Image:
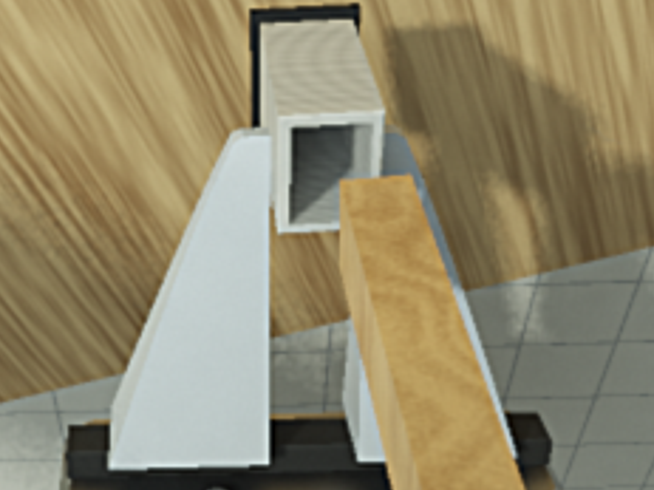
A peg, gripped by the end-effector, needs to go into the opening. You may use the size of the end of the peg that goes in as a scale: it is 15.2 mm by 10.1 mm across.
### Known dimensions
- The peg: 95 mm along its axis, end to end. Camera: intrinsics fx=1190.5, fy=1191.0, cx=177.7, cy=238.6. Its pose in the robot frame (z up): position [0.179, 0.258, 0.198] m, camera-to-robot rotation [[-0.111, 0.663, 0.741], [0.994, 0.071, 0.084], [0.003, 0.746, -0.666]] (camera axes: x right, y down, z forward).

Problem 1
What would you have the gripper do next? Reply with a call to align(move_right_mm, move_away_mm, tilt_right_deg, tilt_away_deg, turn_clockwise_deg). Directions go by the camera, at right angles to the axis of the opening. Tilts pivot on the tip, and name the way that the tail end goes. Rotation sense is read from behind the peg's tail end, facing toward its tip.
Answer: align(-4.4, -3.7, 0, 0, 2)
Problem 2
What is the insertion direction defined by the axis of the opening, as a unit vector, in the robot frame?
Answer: [0.24, 0.00, -0.97]
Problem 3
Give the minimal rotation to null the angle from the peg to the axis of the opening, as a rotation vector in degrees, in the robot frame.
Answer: [0, 0, 0]
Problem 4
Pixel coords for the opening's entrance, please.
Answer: [330, 175]
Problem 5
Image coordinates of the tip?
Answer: [374, 222]
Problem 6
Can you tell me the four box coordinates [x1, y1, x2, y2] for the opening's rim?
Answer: [289, 122, 373, 225]
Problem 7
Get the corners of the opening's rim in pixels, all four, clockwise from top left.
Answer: [290, 126], [373, 122], [368, 221], [289, 225]
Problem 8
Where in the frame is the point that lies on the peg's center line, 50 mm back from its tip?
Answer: [449, 475]
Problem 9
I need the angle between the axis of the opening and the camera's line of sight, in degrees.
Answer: 33°
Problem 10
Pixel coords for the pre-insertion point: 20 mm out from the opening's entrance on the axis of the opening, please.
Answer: [349, 252]
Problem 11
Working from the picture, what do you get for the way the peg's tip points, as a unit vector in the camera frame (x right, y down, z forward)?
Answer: [-0.03, -0.57, 0.82]
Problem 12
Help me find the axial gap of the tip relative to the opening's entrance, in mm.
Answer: 9 mm
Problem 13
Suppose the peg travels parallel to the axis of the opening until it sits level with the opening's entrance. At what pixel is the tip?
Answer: [364, 187]
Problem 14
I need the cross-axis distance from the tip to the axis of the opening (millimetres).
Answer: 6 mm
